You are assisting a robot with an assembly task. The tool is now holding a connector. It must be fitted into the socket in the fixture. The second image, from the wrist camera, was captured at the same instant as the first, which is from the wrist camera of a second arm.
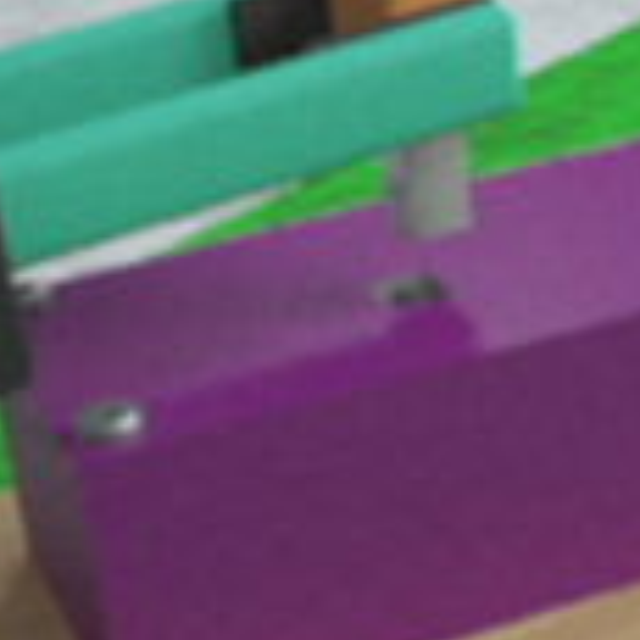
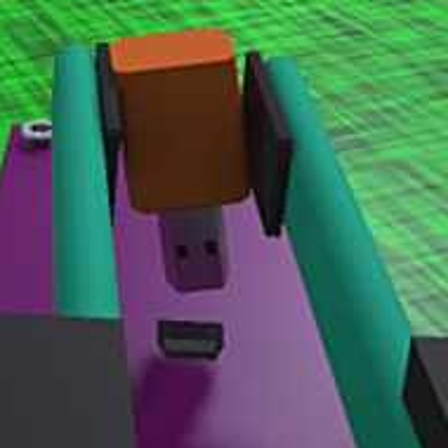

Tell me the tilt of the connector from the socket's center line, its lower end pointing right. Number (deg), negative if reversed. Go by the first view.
-0.4
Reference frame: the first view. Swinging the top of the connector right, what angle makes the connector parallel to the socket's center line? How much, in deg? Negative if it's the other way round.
-0.4
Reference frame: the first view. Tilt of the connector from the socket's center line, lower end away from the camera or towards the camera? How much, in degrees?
towards, 7.9°
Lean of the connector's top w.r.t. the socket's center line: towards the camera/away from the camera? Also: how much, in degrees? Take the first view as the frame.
away, 7.9°
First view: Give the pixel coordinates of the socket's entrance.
(410,290)
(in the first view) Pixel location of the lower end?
(426,229)
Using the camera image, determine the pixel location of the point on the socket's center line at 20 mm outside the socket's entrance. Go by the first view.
(391,124)
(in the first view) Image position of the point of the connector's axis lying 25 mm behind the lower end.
(404,6)
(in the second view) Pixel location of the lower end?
(197,277)
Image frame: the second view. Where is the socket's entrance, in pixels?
(190,339)
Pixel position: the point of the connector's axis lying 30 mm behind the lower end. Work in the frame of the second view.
(170,49)
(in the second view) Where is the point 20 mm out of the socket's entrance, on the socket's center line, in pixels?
(193,194)
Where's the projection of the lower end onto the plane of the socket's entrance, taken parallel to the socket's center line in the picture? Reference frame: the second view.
(196,328)
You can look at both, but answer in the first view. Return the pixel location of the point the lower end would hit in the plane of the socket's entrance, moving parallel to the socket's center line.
(432,287)
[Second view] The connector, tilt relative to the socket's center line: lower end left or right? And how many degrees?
right, 7.4°
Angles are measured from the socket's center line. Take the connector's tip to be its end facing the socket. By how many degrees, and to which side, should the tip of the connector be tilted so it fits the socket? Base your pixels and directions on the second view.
7.4° to the left
